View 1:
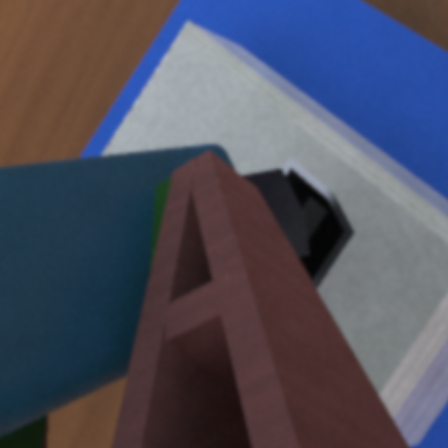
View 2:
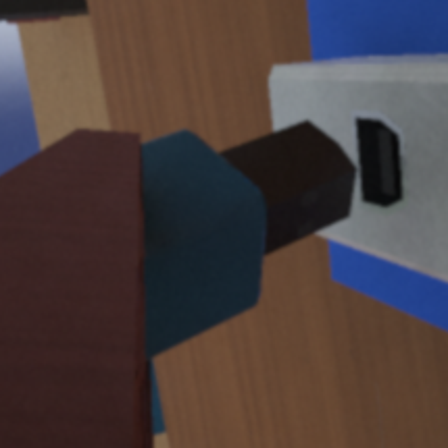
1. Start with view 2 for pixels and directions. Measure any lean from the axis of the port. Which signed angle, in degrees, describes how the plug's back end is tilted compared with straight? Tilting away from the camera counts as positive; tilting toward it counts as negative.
-7.7°
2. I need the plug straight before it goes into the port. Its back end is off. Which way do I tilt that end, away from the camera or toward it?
Away from the camera.
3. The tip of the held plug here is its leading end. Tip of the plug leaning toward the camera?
No
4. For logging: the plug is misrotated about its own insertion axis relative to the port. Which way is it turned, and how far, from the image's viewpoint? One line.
clockwise 28.9 degrees
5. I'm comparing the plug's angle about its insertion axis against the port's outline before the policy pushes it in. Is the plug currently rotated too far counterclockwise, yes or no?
No.
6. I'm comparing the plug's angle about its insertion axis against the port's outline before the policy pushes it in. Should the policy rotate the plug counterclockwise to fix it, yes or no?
Yes.
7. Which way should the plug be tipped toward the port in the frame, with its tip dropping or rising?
dropping
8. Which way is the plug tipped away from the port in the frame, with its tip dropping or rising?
rising
